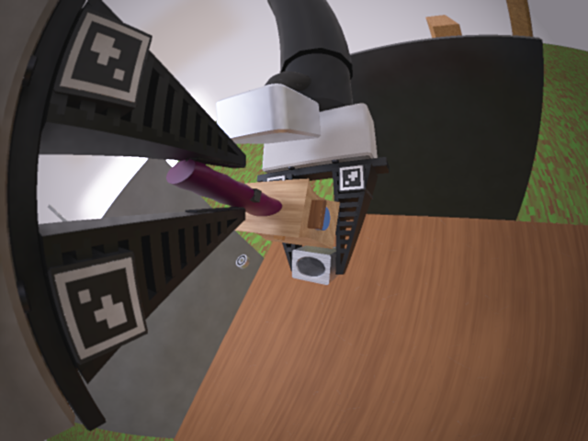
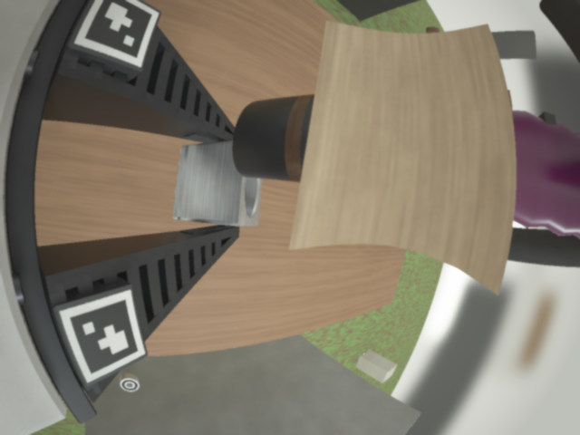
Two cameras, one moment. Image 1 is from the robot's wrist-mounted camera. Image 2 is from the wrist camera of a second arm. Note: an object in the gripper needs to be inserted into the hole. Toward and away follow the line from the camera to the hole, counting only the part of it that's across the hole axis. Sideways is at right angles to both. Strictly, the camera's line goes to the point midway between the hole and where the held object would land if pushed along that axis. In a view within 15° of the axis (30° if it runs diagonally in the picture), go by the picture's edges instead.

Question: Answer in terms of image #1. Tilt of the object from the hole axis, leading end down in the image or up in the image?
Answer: Down
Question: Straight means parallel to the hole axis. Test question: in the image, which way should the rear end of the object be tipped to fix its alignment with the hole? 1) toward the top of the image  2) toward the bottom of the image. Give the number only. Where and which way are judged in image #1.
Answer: 2
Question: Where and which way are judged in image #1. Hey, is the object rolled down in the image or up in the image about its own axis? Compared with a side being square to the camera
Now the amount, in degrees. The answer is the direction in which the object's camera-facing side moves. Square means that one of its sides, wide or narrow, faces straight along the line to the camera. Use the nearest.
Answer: Up, 16°
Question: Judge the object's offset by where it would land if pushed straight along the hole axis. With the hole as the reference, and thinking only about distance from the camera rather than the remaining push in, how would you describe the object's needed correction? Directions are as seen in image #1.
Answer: Further from the camera
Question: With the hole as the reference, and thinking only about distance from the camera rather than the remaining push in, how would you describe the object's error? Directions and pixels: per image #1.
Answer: Closer to the camera than the target
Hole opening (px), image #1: x=310, y=267
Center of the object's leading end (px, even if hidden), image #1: x=318, y=230
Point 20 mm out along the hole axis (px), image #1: x=295, y=275
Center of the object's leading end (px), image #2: x=249, y=138
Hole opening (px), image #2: x=252, y=186
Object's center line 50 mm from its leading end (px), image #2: x=483, y=155
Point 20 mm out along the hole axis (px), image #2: x=310, y=189
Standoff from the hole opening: 7.4 mm
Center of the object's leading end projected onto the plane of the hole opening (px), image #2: x=222, y=139
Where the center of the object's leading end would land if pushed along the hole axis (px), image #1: x=323, y=229
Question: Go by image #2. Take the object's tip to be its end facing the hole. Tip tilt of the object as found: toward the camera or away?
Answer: As found, the tip is tilted 19° away from the camera.
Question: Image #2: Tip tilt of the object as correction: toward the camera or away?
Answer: As correction, the tip should be tilted 19° toward the camera.
